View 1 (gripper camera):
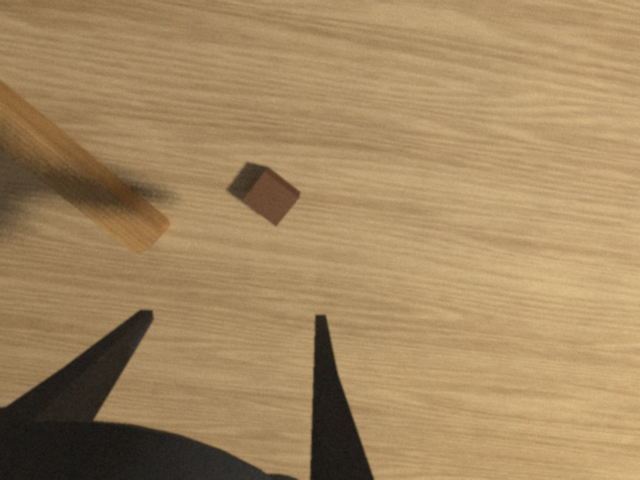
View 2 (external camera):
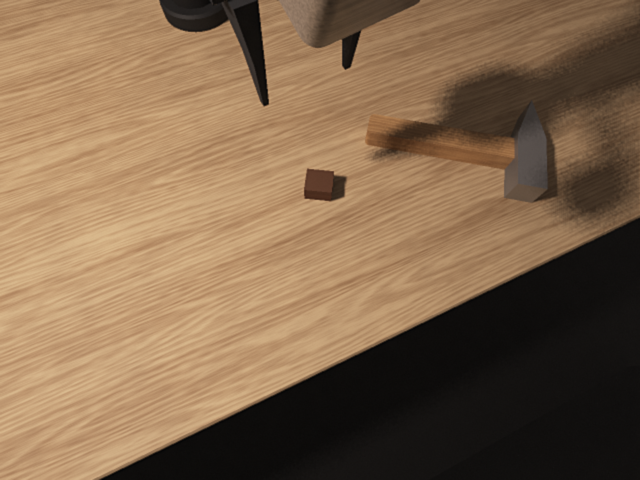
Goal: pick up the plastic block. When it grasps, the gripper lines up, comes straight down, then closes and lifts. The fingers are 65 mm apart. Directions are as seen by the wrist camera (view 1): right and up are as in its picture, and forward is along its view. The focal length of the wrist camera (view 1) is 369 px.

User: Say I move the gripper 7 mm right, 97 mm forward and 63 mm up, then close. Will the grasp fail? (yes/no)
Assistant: no

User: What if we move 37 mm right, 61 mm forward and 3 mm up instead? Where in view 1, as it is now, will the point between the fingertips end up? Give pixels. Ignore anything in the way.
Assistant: (324, 288)

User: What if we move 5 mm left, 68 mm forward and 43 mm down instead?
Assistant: (252, 365)

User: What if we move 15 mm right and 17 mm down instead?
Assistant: (272, 358)

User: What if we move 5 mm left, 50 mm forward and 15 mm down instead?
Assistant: (246, 325)

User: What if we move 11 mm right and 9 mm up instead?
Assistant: (261, 293)

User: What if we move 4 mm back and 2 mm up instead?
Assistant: (231, 313)

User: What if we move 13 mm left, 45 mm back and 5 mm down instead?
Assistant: (150, 367)
